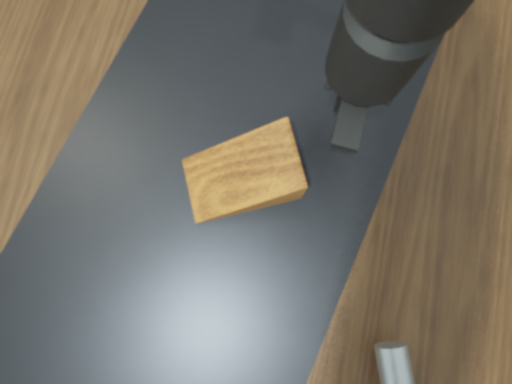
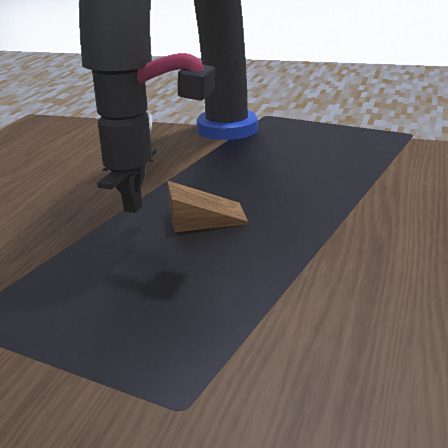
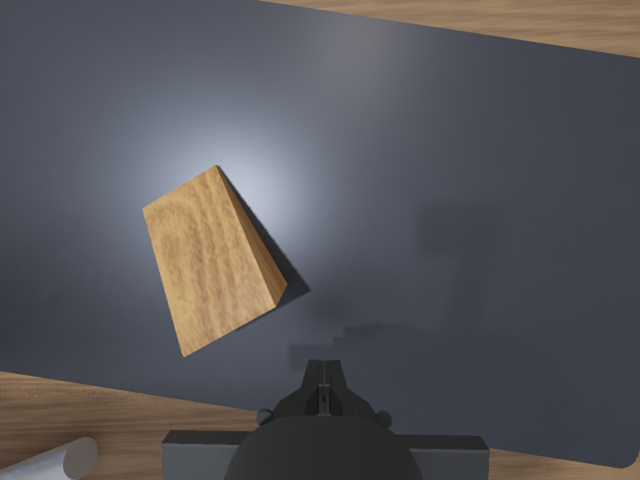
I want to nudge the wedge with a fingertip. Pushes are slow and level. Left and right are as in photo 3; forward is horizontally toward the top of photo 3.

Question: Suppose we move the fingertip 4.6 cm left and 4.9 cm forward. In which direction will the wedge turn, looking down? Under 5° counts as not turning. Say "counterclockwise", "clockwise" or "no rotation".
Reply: counterclockwise

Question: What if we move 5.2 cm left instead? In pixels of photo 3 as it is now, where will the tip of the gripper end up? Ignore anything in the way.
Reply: (214, 371)

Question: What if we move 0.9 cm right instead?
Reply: (343, 372)

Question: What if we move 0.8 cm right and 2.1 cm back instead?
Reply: (341, 413)

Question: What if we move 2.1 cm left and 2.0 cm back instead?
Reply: (280, 411)

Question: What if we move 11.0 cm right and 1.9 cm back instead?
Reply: (556, 414)

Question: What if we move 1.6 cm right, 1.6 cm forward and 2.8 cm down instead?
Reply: (352, 316)
